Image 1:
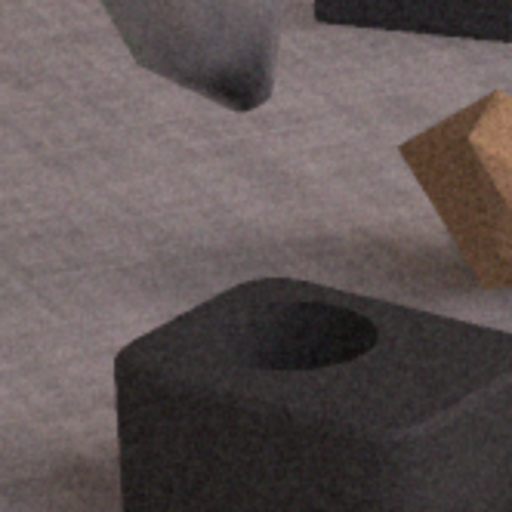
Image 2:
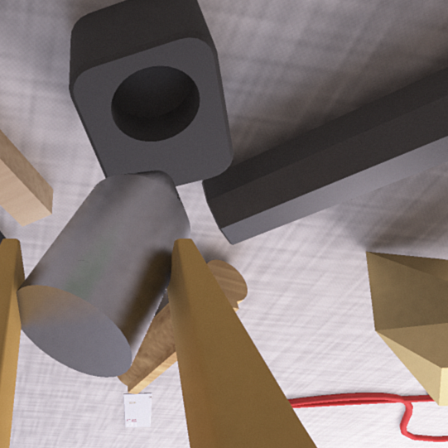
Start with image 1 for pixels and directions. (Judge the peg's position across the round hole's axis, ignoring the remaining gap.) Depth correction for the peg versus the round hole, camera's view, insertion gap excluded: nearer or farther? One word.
nearer
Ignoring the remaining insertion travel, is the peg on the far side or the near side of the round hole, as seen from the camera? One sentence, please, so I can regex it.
It is on the far side.
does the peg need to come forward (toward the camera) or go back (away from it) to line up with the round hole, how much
forward, 0.9 mm
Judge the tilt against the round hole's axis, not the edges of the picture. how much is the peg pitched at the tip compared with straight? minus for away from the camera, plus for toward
-13°
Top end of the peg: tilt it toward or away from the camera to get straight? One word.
away
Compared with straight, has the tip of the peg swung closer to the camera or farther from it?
farther
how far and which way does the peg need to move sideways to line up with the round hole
4.4 mm right
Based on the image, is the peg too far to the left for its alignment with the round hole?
Yes
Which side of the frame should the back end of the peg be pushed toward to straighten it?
Right
